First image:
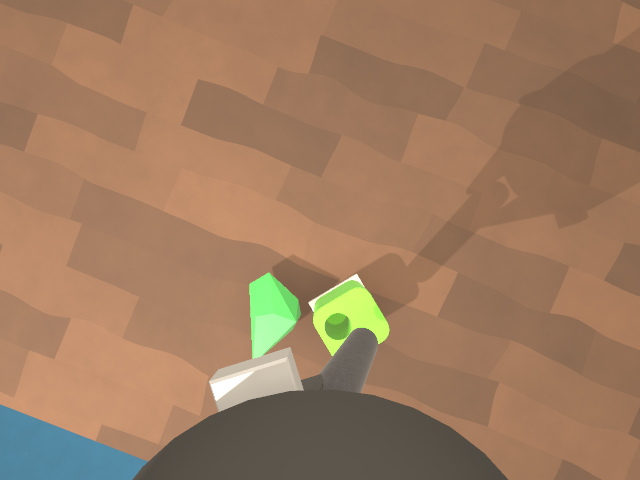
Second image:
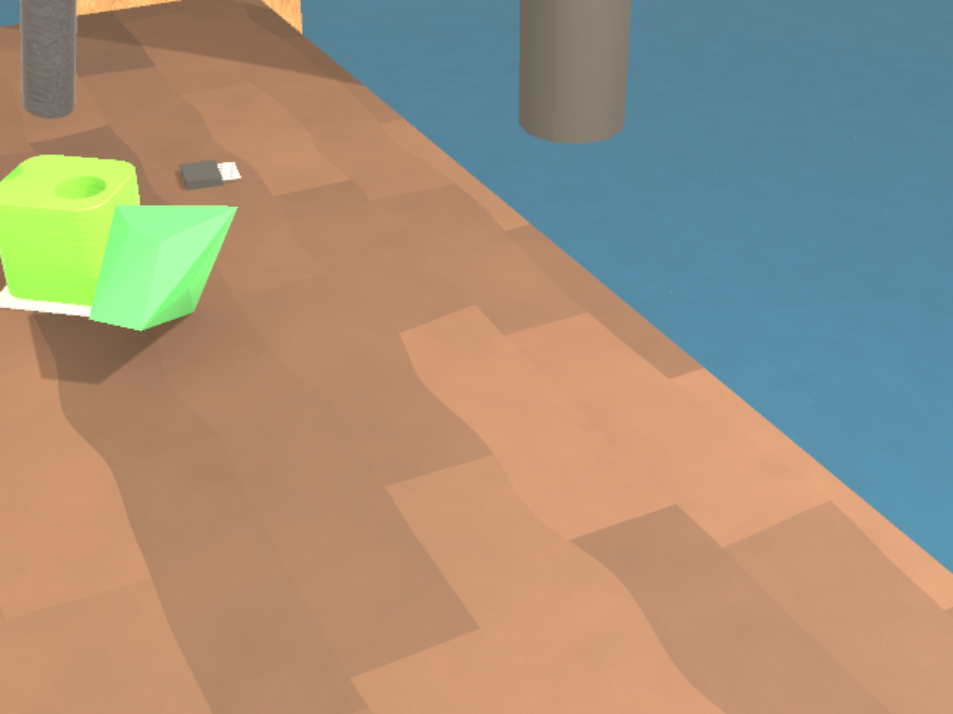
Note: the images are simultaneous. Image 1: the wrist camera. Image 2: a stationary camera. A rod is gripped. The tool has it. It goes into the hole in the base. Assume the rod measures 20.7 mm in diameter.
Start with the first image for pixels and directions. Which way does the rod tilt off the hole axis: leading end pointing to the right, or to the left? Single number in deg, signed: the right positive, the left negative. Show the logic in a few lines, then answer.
Leading end at (362, 342)
50 mm back along its center line: (346, 372)
If it were straight, that would be at (377, 377)
The difference has a component of 28.3 px to the left
At about 1.97 px/mm, that's 28.3 / 1.97 = 14.4 mm
Its rear end leans asin(14.4 / 50) = 17° that way, so its leading end points to the right
So: 17
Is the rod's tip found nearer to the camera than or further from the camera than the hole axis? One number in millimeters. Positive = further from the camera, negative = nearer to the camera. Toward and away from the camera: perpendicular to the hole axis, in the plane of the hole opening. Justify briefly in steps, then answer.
The first image: leading end at (362, 342), hole at (338, 326)
The second image: leading end at (49, 102), hole at (80, 187)
Let g be the gap along the axis, d the offset away from the first image's camera, and s the offset to the right in the first image
s ≈ 13.6 mm
In the first image it looks 13.6 mm out along the axis: 0.29 g + 0.95 d - 0.1 s = 13.6
In the second image it looks 35.3 mm out along the axis: 0.91 g + 0.31 d + 0.28 s = 35.3
Solving: g = 32.6 mm, d = 5.8 mm
So: 5.8
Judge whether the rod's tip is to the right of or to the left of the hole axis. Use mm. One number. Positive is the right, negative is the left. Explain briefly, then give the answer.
Leading end at (362, 342), hole at (338, 326)
Gap along the axis ≈ 32.7 mm
Pushed straight in, it lands at (356, 328)
Its miss has a component of 17.3 px to the right
Scale that way ≈ 1.27 px/mm
Offset = 17.3 / 1.27 = 13.6 mm
So: 13.6
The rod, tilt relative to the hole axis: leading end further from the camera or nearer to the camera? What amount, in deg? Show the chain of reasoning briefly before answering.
Leading end at (362, 342)
50 mm back along its center line: (346, 372)
If it were straight, that would be at (377, 377)
The difference has a component of 11.5 px nearer to the camera
At about 1.97 px/mm, that's 11.5 / 1.97 = 5.8 mm
Its rear end leans asin(5.8 / 50) = 7° that way, so its leading end points further from the camera
So: further, 7°
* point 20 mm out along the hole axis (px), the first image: (339, 334)
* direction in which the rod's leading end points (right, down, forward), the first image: [0.31, 0.02, 0.95]
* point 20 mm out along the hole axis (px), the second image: (72, 142)
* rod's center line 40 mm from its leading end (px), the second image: (48, 19)
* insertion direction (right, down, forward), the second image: [-0.01, 0.84, 0.55]
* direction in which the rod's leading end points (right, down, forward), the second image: [-0.22, 0.67, 0.70]
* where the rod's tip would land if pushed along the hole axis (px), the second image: (62, 176)
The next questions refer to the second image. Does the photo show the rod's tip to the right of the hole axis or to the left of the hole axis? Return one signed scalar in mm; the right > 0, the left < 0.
-6.2
